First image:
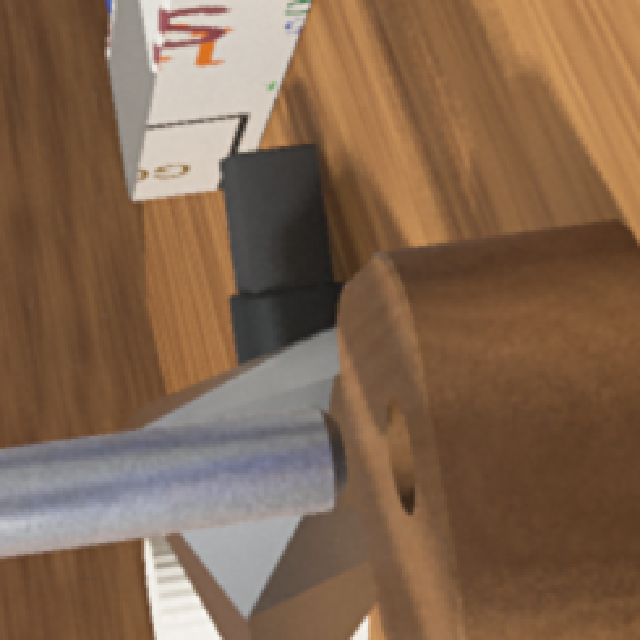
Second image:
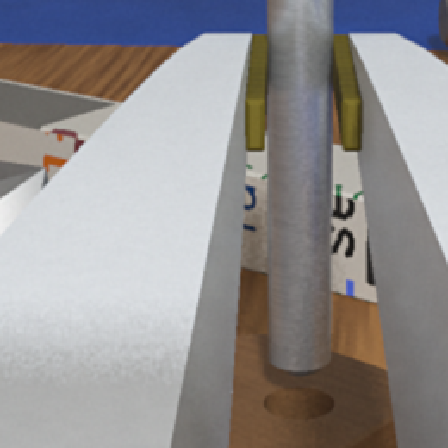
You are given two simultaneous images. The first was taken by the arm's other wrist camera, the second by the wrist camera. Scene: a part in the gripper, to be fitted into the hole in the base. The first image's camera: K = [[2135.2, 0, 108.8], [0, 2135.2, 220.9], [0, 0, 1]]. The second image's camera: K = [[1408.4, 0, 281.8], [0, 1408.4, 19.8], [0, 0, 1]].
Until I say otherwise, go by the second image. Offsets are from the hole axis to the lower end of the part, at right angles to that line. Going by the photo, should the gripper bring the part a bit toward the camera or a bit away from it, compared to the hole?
A bit toward the camera, 0.8 mm.
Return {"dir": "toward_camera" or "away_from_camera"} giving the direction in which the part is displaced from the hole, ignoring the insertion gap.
{"dir": "away_from_camera"}
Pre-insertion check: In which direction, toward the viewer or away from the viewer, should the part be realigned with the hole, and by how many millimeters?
Toward the viewer, 0.8 mm
